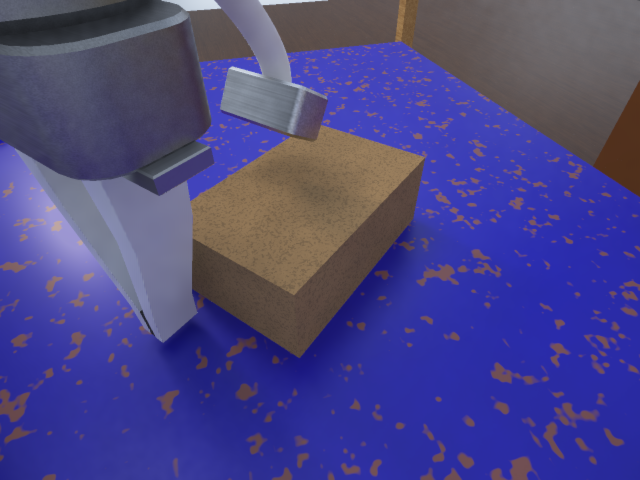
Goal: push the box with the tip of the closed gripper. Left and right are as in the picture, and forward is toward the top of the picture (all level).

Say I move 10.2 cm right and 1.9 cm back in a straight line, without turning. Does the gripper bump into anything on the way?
Yes.
